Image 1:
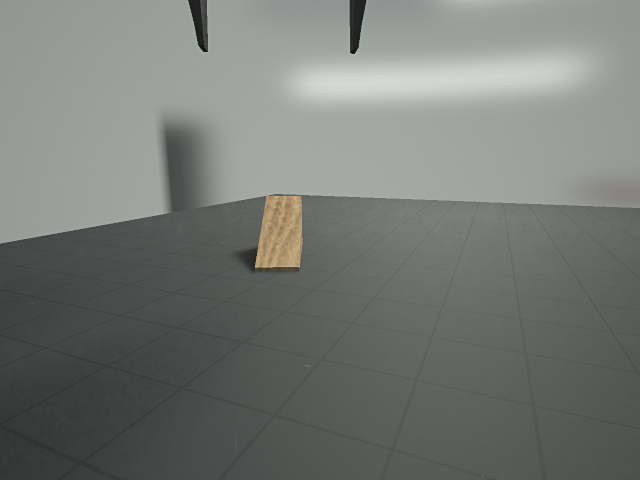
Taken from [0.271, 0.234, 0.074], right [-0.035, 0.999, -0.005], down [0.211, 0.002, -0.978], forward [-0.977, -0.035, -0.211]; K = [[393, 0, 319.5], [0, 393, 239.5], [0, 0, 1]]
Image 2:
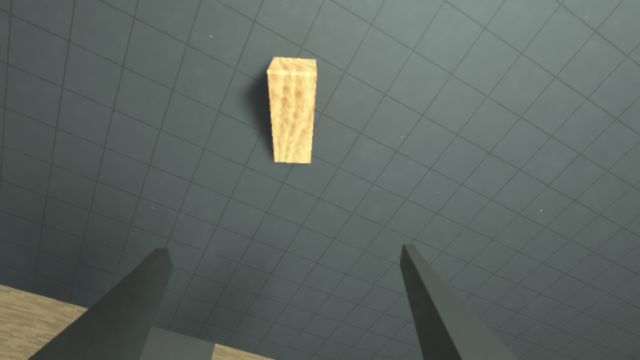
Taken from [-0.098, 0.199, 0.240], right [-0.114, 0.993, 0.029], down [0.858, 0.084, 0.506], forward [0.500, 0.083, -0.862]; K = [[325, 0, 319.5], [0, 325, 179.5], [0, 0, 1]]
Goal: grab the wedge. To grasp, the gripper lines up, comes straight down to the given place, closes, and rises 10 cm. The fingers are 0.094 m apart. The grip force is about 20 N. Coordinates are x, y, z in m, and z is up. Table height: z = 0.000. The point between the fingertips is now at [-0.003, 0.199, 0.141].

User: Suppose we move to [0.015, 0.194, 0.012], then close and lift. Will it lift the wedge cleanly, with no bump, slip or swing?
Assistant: No.

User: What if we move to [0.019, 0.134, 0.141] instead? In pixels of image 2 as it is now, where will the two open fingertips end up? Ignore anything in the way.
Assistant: [18, 286] and [242, 282]

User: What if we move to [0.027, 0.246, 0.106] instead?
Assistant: [286, 258] and [454, 256]
